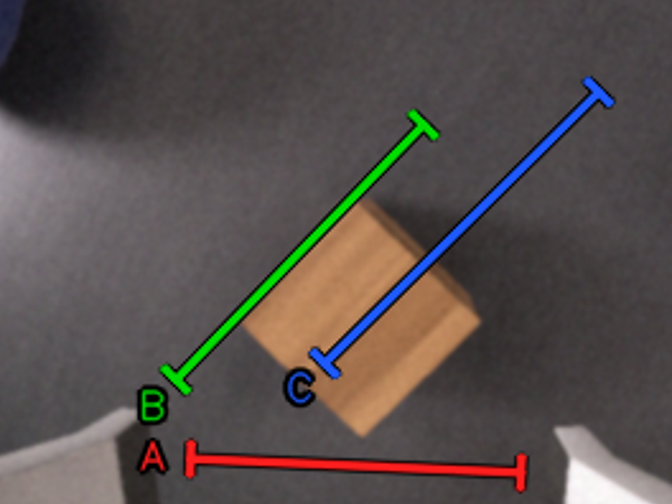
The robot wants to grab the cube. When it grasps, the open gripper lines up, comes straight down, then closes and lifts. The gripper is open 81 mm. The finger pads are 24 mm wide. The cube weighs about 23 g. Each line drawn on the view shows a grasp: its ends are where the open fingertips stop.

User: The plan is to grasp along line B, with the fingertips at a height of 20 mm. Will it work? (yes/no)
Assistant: yes
